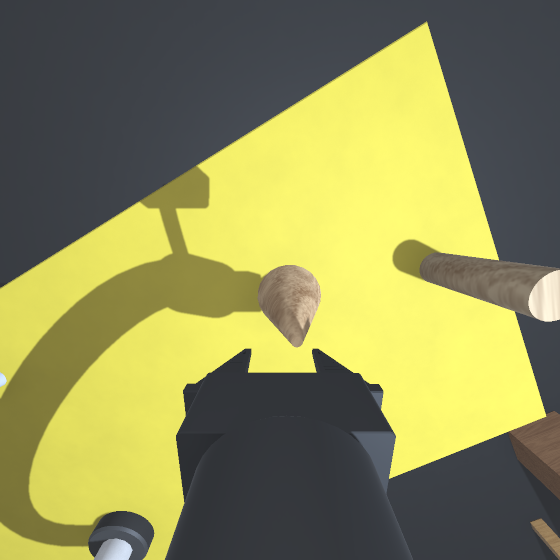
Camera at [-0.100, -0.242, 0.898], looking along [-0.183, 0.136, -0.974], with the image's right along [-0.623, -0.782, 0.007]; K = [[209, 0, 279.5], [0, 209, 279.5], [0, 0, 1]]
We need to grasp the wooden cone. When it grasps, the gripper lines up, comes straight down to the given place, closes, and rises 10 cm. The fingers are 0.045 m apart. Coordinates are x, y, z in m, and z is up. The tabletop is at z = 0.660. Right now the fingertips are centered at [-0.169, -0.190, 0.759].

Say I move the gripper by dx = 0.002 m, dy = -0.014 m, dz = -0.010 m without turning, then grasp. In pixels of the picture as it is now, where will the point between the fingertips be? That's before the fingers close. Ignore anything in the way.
[294, 331]

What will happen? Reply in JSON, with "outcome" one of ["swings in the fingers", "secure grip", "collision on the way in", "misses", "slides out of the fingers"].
{"outcome": "secure grip"}

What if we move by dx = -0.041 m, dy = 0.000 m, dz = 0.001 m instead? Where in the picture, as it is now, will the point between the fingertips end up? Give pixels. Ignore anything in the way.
[314, 388]

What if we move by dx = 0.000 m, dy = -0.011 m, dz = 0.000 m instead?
[293, 342]

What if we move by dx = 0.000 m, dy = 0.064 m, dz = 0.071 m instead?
[173, 519]

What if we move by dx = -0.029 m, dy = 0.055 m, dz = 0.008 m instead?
[249, 424]
